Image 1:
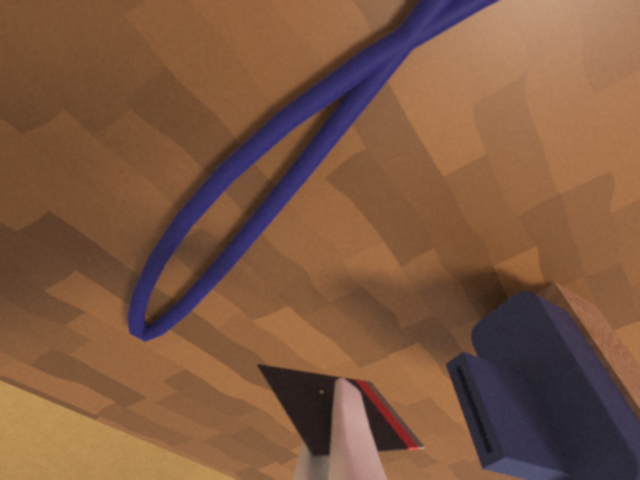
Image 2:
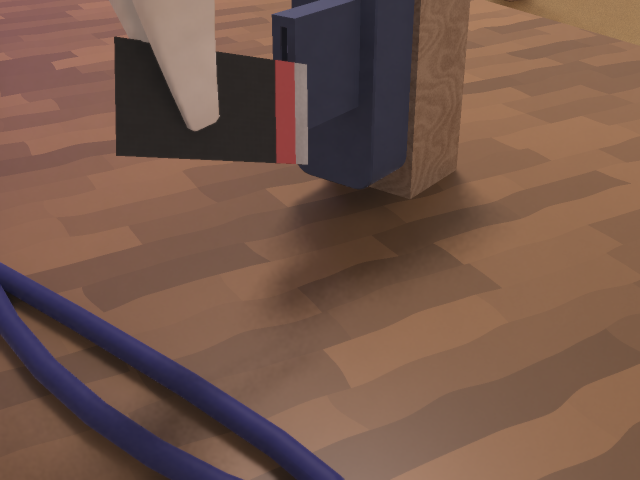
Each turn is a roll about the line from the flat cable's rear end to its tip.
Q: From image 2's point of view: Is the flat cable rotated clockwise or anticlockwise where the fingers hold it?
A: Anticlockwise
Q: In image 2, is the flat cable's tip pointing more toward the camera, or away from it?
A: Away
